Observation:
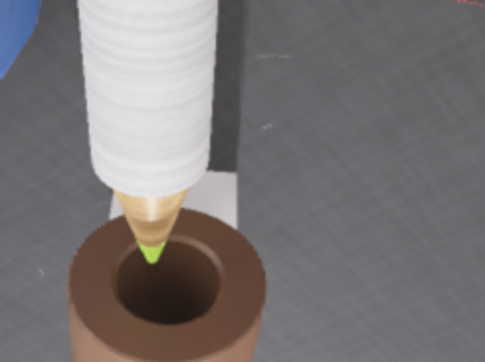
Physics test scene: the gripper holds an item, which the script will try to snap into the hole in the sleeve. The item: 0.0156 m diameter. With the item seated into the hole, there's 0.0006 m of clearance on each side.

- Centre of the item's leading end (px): [152, 258]
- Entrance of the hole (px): [168, 277]
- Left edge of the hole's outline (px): [115, 275]
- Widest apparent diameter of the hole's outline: 105 px
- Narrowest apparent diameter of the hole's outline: 83 px
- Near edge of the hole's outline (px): [166, 321]
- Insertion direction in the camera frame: [-0.12, 0.72, 0.68]
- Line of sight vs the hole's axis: 38°
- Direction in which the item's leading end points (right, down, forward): [-0.08, 0.72, 0.69]
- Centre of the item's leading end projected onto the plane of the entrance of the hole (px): [151, 280]
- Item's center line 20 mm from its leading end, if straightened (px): [156, 165]
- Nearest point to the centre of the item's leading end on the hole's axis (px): [170, 255]
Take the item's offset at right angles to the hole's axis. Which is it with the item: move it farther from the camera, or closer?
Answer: Move it farther from the camera, 0.8 mm.
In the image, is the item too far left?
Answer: Yes
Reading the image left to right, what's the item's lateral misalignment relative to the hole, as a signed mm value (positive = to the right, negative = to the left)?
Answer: -2.8 mm
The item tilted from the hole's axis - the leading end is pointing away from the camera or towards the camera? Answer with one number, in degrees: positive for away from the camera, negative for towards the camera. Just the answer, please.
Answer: 0
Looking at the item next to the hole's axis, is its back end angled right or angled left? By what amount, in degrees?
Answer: 2° left
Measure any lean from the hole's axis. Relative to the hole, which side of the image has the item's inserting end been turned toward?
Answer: Right
